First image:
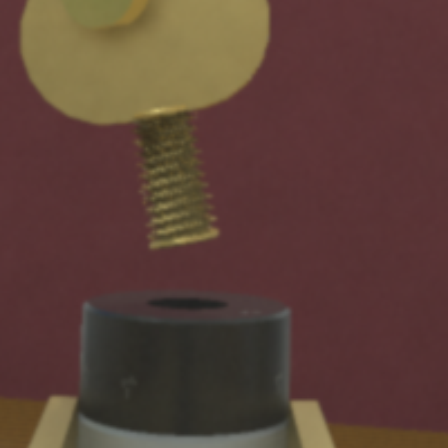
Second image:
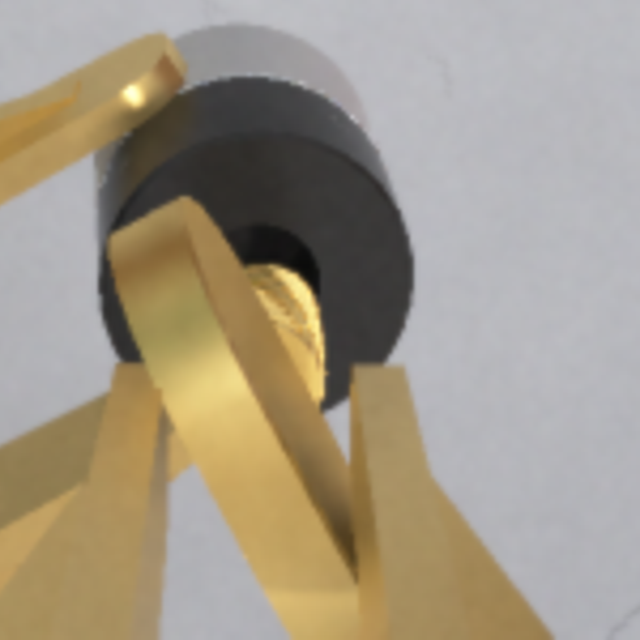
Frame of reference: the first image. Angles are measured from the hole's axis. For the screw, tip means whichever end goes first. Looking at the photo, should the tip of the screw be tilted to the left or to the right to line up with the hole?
To the left.
